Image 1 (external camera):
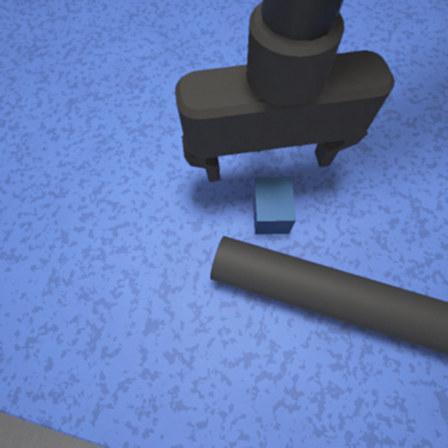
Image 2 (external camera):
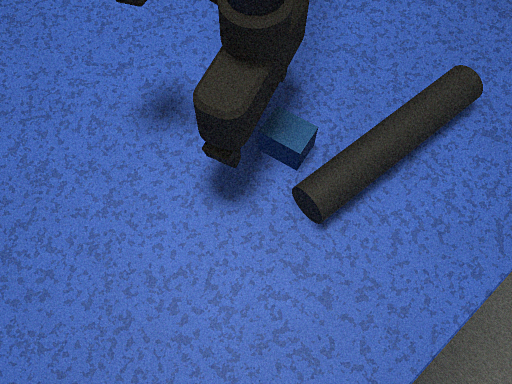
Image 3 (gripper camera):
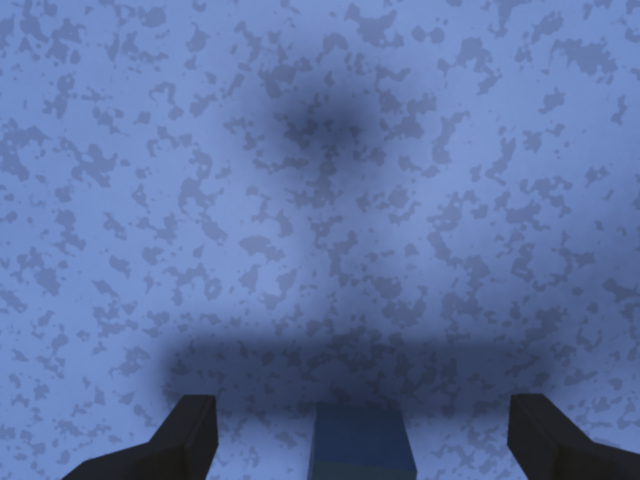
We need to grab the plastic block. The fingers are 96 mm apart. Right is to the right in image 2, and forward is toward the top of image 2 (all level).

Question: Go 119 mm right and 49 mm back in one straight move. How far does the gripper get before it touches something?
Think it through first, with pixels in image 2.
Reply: Path of the gripper's tip: [253, 115] to [382, 160]
Height above the table: 30 mm to 30 mm
After 57 mm, a finger hits the rod at [295, 187].
Answer: About 57 mm
